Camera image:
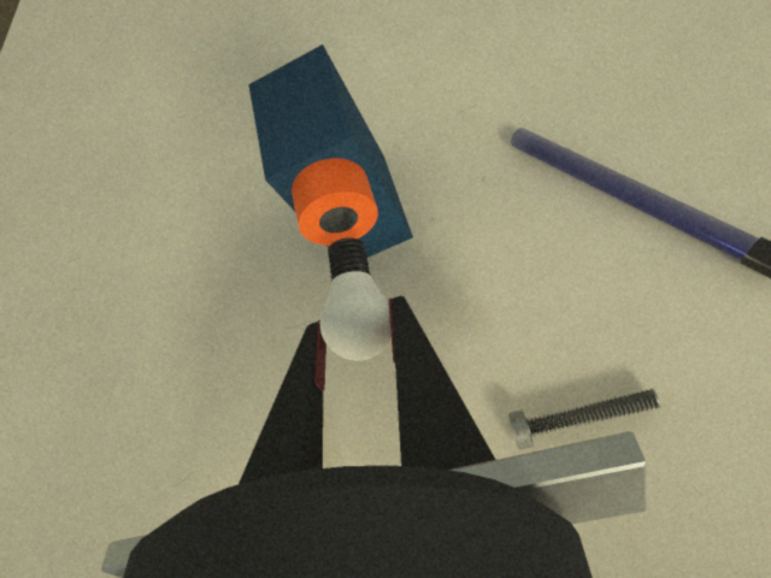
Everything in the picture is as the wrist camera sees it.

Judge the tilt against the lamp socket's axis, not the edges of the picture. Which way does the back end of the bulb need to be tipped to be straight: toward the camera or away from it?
The back end needs to be tipped toward the camera.

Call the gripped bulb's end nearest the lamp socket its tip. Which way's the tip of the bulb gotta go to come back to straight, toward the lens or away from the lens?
Away

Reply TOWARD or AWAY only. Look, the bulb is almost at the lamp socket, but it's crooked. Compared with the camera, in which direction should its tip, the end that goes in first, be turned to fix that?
AWAY

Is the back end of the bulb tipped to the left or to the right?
left

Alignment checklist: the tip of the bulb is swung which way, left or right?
right
